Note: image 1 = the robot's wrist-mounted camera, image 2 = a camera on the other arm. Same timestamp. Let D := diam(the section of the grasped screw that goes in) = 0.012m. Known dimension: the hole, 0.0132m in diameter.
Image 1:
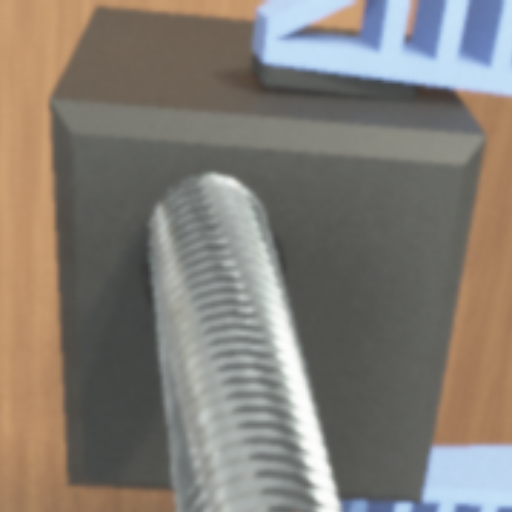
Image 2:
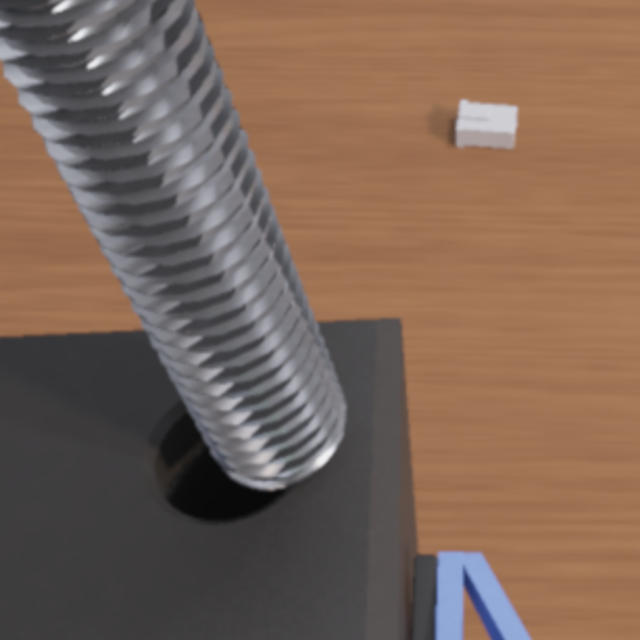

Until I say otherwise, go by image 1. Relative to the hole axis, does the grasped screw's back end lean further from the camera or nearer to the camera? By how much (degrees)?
further, 7.1 deg
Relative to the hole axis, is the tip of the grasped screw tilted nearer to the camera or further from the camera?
nearer
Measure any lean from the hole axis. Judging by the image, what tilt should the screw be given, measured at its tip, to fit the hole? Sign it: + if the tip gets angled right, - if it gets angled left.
5.4°
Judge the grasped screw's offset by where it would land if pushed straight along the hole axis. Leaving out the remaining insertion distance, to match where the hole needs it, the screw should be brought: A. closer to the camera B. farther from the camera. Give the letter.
B
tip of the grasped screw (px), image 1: [208, 231]
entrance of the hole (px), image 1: [213, 274]
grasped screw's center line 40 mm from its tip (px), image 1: [250, 468]
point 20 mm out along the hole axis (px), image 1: [212, 353]
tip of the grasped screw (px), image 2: [282, 429]
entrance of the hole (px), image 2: [230, 446]
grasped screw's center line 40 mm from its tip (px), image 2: [122, 80]
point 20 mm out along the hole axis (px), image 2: [191, 281]
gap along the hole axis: 1.0 mm
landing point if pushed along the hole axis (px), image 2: [283, 436]
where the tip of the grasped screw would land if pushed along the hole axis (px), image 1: [208, 228]
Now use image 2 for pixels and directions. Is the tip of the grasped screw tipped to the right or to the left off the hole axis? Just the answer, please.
right
